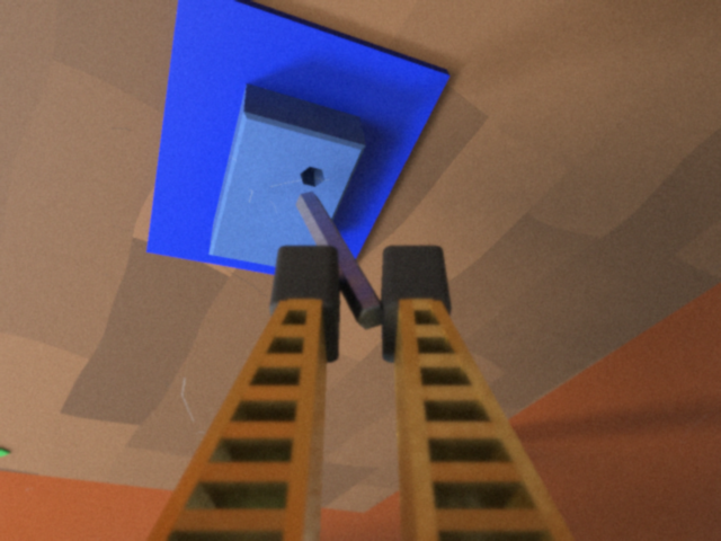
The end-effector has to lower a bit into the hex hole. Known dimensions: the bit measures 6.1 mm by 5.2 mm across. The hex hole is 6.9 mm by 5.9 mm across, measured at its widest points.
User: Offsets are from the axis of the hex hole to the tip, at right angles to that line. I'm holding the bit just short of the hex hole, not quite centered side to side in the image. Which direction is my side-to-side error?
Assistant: Leftward.
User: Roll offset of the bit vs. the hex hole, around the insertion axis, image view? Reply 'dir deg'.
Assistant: ccw 22
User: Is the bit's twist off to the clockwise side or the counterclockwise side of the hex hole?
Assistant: counterclockwise
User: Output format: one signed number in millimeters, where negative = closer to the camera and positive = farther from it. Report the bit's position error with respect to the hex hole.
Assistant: -2.4
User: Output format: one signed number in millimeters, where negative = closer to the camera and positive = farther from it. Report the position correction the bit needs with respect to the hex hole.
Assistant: 2.4
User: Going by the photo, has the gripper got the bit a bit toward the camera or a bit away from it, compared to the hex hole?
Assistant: A bit toward the camera, 2.4 mm.
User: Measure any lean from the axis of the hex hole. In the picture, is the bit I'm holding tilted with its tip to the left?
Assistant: Yes
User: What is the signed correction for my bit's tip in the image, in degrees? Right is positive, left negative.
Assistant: 14°
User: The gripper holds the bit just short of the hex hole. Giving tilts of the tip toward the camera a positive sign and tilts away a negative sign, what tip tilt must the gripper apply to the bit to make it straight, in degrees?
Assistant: +9°
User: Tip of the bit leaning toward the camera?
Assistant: No
